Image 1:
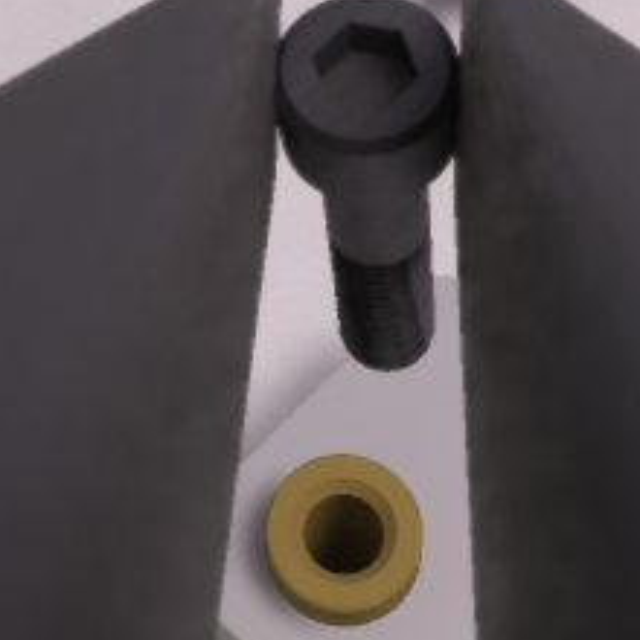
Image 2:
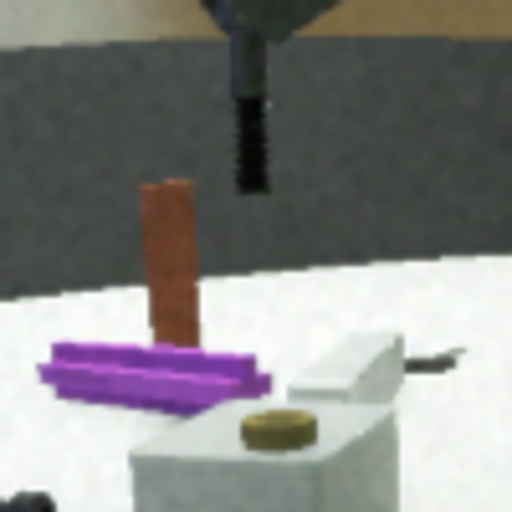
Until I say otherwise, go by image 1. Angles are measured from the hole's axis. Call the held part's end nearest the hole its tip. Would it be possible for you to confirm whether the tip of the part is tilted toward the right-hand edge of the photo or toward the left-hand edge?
It is tilted toward the right-hand edge.

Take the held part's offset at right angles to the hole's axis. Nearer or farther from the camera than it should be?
farther

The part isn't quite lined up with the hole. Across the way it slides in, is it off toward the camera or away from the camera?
away

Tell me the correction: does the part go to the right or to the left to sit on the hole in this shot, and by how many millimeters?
To the left, 3 millimeters

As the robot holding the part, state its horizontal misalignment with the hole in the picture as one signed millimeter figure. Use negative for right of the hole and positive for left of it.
-3 mm
